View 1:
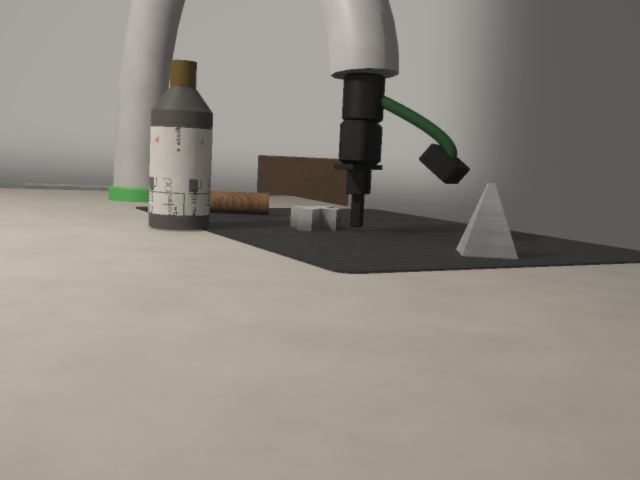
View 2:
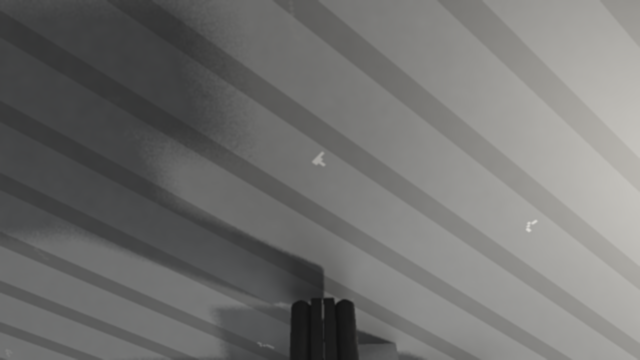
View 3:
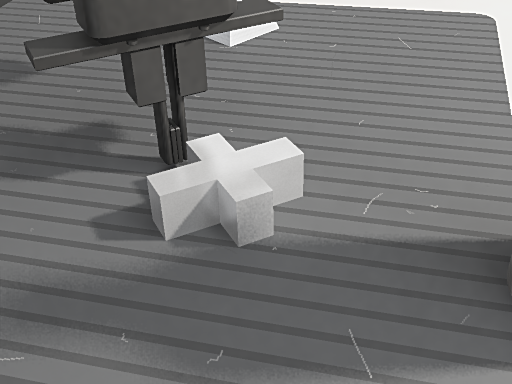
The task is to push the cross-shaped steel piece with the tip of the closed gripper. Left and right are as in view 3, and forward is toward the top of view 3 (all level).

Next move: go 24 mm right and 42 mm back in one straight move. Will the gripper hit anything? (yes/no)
yes
